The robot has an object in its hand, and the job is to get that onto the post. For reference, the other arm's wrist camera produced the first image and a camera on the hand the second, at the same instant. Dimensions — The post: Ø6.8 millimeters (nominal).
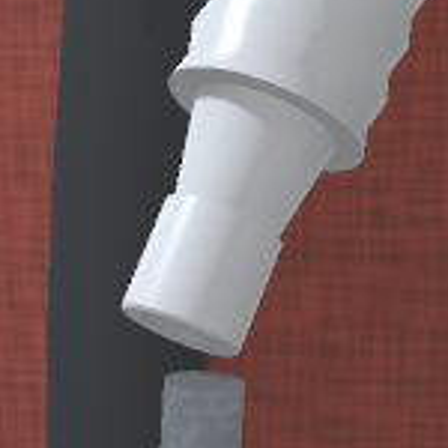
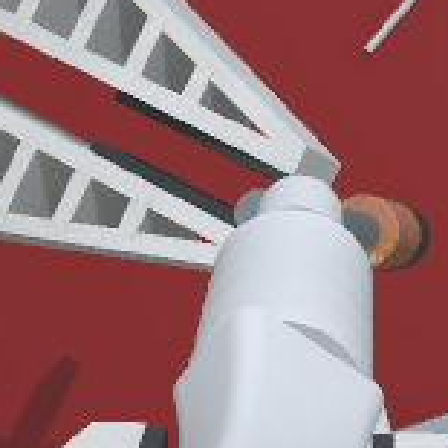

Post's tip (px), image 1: (204, 380)
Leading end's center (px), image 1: (178, 332)
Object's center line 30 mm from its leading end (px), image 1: (302, 32)
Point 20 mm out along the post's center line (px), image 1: (219, 139)
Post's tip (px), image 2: (258, 214)
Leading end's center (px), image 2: (300, 214)
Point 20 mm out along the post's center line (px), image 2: (207, 205)
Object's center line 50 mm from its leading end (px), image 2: (276, 415)
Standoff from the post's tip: 3 mm
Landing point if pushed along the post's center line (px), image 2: (305, 215)
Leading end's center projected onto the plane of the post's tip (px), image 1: (177, 362)

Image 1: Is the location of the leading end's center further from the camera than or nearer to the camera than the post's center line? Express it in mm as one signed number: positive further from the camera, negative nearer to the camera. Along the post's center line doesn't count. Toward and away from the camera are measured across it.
6

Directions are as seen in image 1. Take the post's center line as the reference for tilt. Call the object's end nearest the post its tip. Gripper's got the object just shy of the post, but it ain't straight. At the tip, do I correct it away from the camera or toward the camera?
Away

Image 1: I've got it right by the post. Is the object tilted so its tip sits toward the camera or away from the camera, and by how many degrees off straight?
Tip toward the camera, 22.3°
